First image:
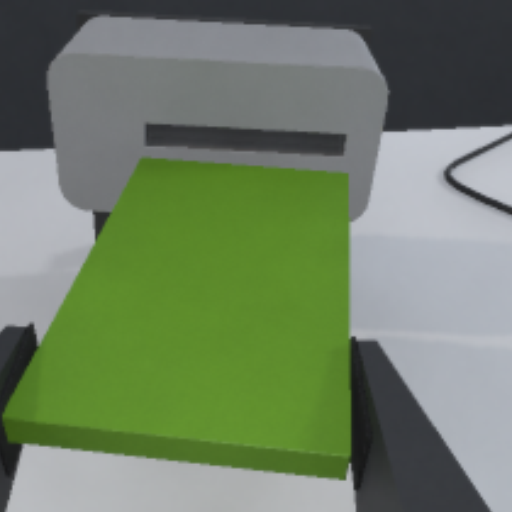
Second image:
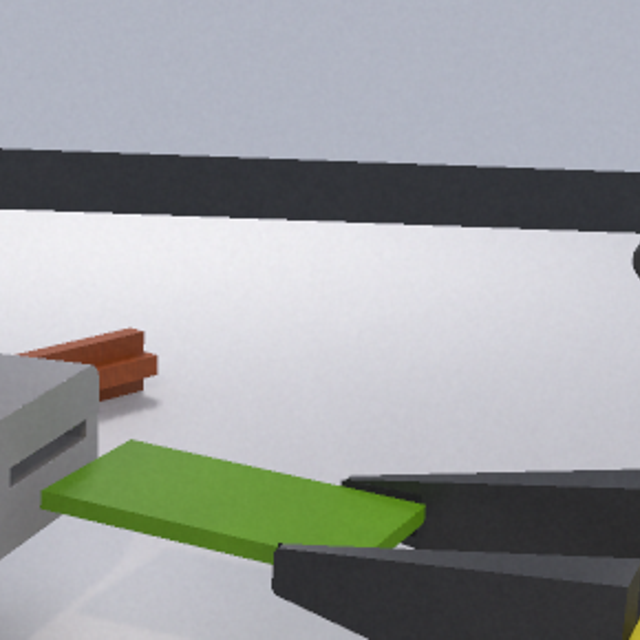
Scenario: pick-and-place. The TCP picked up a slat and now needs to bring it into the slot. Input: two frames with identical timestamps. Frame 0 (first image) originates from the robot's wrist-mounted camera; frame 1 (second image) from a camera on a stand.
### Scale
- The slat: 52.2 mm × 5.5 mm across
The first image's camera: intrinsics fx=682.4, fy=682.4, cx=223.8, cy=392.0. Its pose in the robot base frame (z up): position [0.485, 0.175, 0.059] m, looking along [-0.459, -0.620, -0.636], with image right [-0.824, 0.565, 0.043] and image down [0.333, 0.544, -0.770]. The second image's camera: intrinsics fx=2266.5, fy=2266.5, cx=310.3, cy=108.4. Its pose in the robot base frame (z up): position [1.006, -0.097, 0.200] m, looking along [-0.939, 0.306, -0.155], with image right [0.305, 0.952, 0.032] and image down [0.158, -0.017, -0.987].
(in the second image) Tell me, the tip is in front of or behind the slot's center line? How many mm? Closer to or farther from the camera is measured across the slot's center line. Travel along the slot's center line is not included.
Behind, 2 mm
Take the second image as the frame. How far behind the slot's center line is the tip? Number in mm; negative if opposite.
+2
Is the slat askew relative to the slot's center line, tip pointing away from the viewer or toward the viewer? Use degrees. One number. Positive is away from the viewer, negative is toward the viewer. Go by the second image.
+4
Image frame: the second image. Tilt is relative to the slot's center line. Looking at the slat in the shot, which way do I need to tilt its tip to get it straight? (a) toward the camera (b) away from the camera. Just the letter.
a
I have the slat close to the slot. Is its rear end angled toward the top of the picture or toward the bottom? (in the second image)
Bottom
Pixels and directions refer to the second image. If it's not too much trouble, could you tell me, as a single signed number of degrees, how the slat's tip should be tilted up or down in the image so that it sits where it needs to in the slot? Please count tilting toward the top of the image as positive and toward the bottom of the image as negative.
-4°
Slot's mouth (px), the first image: (245, 140)
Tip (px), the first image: (243, 175)
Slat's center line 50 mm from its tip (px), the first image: (215, 282)
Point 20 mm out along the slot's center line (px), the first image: (244, 169)
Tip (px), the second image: (86, 472)
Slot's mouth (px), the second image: (50, 452)
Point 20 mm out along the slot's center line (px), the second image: (113, 461)
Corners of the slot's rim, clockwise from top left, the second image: (10, 468), (87, 418), (86, 437), (10, 488)
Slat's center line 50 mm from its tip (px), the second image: (240, 508)
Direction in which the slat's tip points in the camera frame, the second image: [-0.91, -0.14, 0.39]
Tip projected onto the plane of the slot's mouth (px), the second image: (49, 467)
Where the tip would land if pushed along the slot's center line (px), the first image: (243, 157)
